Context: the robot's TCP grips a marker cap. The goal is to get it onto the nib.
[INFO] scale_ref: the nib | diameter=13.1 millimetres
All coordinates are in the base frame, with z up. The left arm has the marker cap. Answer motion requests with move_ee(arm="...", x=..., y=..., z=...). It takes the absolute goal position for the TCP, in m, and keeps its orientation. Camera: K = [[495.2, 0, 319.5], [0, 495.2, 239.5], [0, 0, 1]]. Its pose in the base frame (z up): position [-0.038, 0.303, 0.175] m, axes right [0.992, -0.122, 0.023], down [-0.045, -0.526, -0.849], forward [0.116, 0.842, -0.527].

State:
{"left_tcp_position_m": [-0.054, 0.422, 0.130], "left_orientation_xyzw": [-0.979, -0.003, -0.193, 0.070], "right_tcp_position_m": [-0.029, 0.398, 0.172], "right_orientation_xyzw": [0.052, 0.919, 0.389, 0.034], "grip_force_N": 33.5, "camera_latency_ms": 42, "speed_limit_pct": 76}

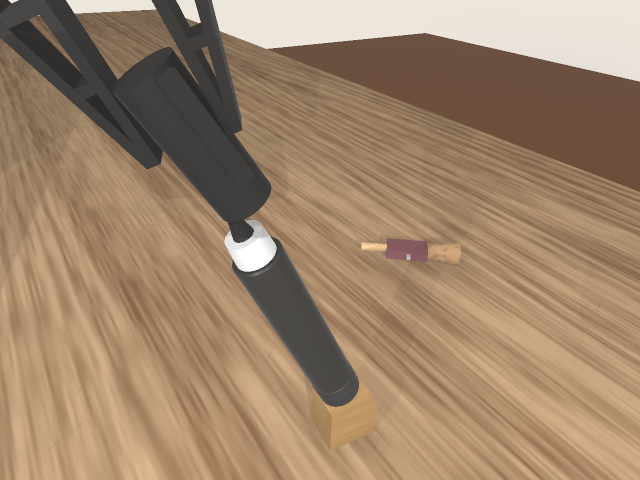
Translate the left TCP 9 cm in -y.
move_ee(arm="left", x=-0.054, y=0.332, z=0.130)
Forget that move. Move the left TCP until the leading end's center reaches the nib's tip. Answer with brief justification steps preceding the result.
Now at [-0.054, 0.422, 0.130]
Move by [-0.004, -0.001, -0.006]
x: -0.054 - 0.004 = -0.058
y: 0.422 - 0.001 = 0.421
z: 0.130 - 0.006 = 0.124
Answer: move_ee(arm="left", x=-0.058, y=0.421, z=0.124)
